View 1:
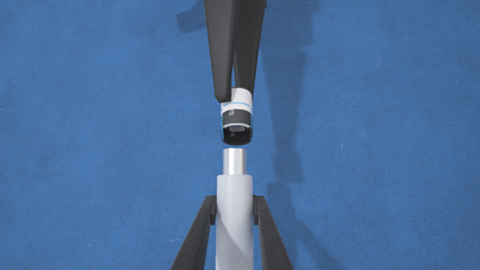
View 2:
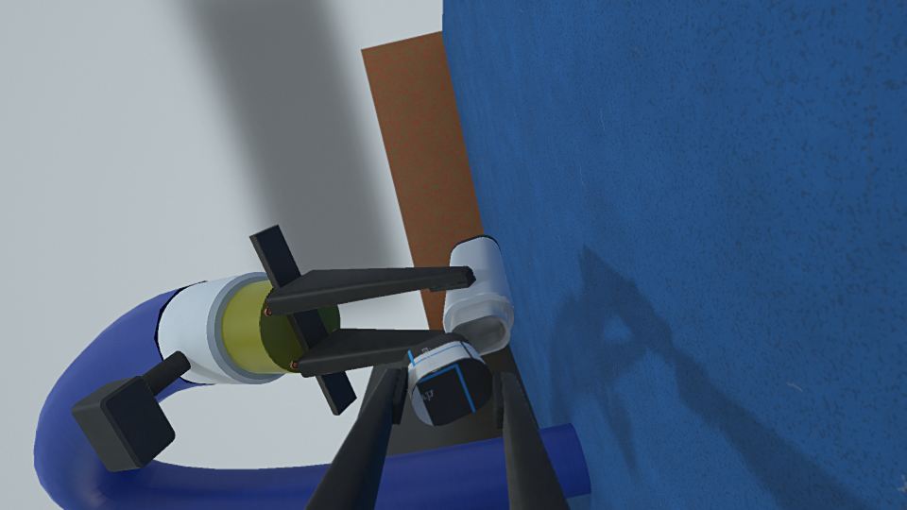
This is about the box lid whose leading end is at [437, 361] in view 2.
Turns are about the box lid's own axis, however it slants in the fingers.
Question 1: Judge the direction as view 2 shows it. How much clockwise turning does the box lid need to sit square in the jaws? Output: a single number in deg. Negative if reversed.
21.8

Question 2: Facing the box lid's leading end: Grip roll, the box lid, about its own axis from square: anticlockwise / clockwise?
Clockwise
